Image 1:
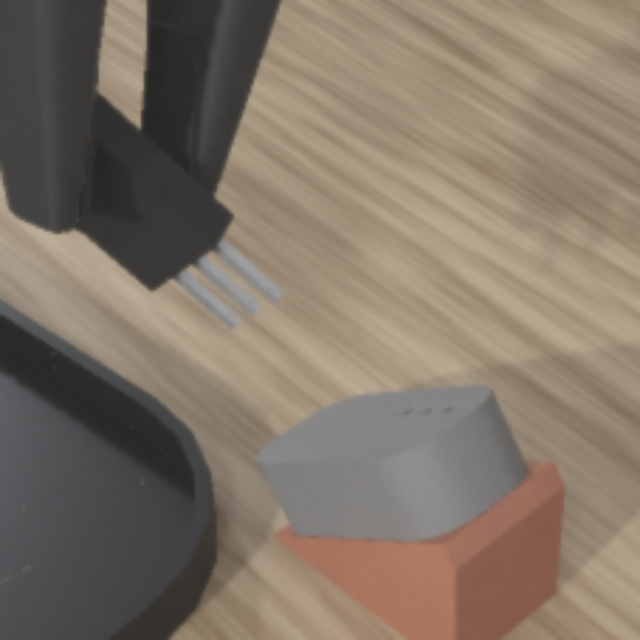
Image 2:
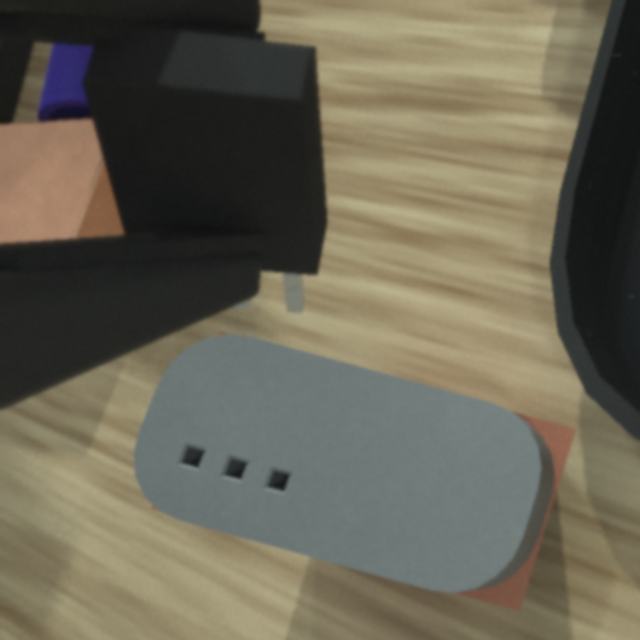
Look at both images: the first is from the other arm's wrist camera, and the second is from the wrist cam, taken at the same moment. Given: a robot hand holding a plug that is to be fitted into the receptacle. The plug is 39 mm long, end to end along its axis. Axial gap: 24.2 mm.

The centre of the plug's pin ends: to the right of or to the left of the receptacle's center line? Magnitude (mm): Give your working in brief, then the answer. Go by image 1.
Leading end at (256, 311), receptacle at (428, 409)
Gap along the axis ≈ 24.2 mm
Pushed straight in, it lands at (335, 467)
Its miss has a component of 109.4 px to the left
Scale that way ≈ 7.1 px/mm
Offset = 109.4 / 7.1 = 15.4 mm
Answer: left, 15.4 mm
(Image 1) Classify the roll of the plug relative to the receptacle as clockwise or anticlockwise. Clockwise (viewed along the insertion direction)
anticlockwise
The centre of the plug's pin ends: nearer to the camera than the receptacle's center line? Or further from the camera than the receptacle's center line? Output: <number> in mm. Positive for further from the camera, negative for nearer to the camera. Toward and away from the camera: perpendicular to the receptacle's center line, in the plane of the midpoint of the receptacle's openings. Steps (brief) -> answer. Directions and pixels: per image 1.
Image 1: leading end at (256, 311), receptacle at (428, 409)
Image 2: leading end at (242, 302), receptacle at (235, 468)
Let g be the gap along the axis, d the offset away from image 1's camera, and s the offset to the right in image 1
s ≈ -15.4 mm
In image 1 it looks 21.9 mm out along the axis: 0.97 g + 0.26 d + 0.01 s = 21.9
In image 2 it looks 3.9 mm out along the axis: 0.32 g - 0.78 d + 0.54 s = 3.9
Solving: g = 24.3 mm, d = -5.7 mm
Answer: -5.7
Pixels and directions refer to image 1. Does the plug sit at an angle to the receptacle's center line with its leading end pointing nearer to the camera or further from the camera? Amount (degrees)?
further, 7°
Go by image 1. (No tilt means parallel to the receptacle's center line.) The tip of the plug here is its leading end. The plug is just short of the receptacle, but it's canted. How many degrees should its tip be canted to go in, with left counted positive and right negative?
+21°
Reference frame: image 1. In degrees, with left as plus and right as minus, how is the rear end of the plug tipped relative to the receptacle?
+21°
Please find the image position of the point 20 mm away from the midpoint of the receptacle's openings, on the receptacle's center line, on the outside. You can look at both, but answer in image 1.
(368, 282)
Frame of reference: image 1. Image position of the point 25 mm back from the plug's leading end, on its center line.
(113, 185)
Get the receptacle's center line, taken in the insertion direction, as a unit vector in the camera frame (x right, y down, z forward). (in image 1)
[0.43, 0.83, 0.35]
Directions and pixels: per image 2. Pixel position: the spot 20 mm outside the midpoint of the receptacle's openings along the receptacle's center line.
(167, 455)
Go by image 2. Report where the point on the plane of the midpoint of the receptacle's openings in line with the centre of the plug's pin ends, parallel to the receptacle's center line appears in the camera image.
(311, 339)
